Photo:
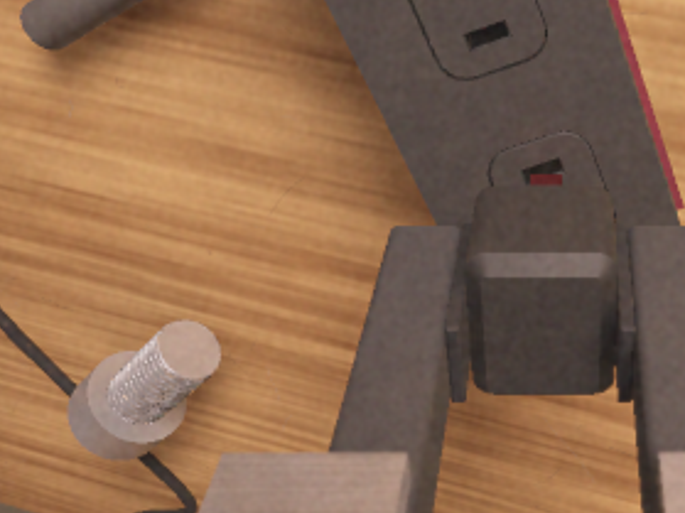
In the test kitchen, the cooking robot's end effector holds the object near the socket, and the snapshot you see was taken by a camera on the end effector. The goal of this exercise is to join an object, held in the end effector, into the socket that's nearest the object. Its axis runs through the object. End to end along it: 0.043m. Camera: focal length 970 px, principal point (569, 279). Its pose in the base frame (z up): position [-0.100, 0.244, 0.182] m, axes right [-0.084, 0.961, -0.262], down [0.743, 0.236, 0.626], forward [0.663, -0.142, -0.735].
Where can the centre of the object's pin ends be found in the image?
(547, 204)

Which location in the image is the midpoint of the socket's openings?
(553, 197)

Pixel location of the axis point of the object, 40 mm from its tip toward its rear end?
(542, 325)

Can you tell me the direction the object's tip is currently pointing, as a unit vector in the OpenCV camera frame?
[0.00, -0.58, 0.82]

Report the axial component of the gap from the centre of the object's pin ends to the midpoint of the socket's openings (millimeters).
2.0 mm

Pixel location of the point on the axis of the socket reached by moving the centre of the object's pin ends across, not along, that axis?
(553, 202)

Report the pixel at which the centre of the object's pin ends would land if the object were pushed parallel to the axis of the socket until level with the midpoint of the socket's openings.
(546, 199)

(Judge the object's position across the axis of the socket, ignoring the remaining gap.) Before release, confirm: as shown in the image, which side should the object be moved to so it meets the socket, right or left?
Right

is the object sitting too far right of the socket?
no

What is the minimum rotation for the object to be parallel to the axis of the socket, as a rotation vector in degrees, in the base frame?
[-3, -1, 0]

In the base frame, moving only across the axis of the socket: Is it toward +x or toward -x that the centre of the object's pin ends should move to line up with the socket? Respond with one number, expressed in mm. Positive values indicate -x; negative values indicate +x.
0.5

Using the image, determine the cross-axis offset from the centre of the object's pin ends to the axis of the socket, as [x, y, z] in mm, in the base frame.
[-0.5, 1.2, -0.5]

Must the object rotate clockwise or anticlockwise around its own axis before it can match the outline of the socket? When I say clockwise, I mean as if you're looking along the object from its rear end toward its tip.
Anticlockwise

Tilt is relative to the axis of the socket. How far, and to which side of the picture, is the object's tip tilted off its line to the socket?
3° to the right

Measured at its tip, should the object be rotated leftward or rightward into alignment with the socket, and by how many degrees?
Leftward, 3°
